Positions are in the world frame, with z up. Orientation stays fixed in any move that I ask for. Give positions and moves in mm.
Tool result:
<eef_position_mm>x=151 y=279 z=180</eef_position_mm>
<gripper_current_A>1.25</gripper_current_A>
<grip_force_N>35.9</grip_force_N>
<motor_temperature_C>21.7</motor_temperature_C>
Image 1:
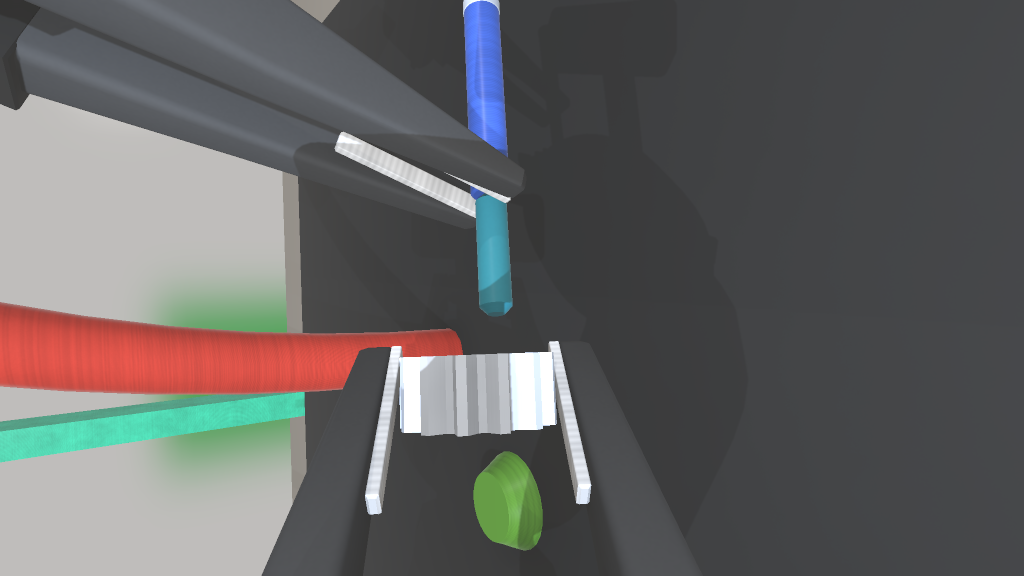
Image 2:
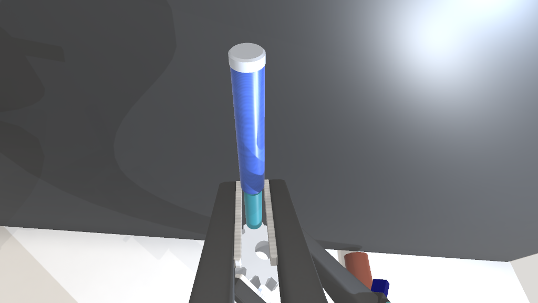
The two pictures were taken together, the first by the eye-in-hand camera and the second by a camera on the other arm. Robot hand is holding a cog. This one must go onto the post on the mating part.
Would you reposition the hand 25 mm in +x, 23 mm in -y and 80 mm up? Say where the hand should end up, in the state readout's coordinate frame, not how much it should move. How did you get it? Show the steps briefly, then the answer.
Now at x=151 y=279 z=180
Move by x=25 y=-23 z=80
x: 151 + 25 = 176
y: 279 - 23 = 256
z: 180 + 80 = 260
So: x=176 y=256 z=260
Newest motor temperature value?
21.7 C
